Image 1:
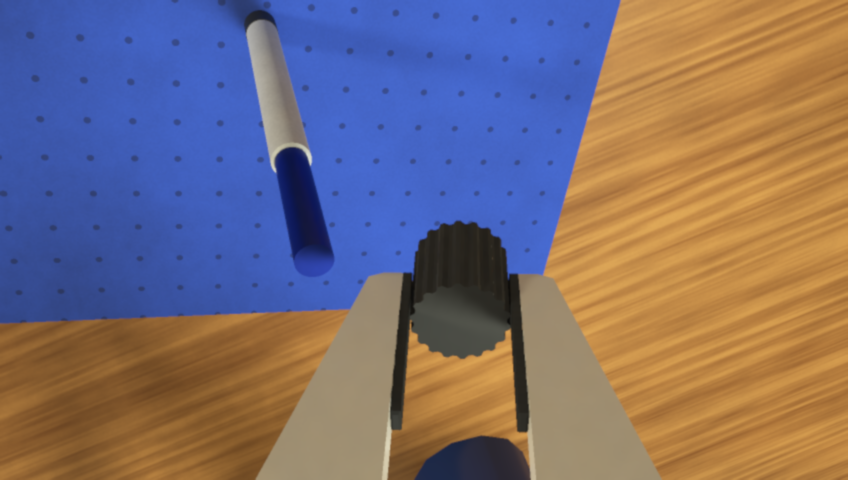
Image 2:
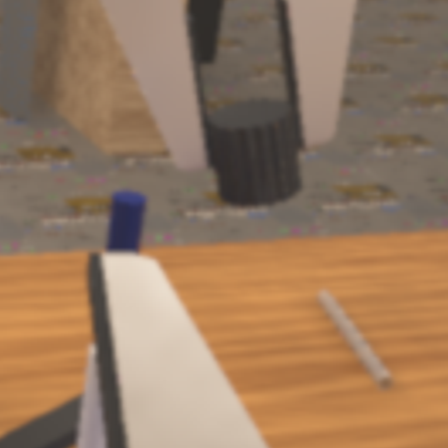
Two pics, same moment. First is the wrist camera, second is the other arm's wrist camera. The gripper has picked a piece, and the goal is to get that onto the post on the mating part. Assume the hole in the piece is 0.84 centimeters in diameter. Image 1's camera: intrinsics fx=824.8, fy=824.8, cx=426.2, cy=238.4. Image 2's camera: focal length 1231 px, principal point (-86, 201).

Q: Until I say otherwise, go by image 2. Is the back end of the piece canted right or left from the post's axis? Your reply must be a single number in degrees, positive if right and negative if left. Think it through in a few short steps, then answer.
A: Leading end at (259, 191)
10 mm back along its center line: (254, 151)
If it were straight, that would be at (266, 150)
The difference has a component of 12.4 px left
At about 4.6 px/mm, that's 12.4 / 4.6 = 2.7 mm
Its back end leans asin(2.7 / 10) = 16° that way, so its leading end points right
Final answer: -16
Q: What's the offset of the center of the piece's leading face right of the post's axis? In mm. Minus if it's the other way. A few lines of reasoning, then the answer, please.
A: Leading end at (259, 191), post at (129, 196)
Gap along the axis ≈ 4.1 mm
Pushed straight on, it lands at (257, 207)
Its miss has a component of 127.7 px right
Scale that way ≈ 4.45 px/mm
Offset = 127.7 / 4.45 = 28.7 mm
Final answer: +28.7
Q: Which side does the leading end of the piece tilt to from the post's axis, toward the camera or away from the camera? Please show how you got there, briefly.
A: If it were straight, the piece would be seen about 70° from end-on
It's seen about 66° from end-on
Its back end leans 70 - 66 = 4° toward the camera, so its leading end points away from the camera
Final answer: away
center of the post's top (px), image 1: (314, 260)
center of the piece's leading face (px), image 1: (460, 257)
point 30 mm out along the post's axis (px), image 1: (338, 364)
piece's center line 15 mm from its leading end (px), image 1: (460, 307)
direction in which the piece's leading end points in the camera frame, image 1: [0.04, -0.60, 0.80]
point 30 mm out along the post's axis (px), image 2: (145, 72)
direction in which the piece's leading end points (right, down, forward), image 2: [0.23, 0.90, 0.36]
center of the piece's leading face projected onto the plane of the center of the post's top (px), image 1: (455, 246)
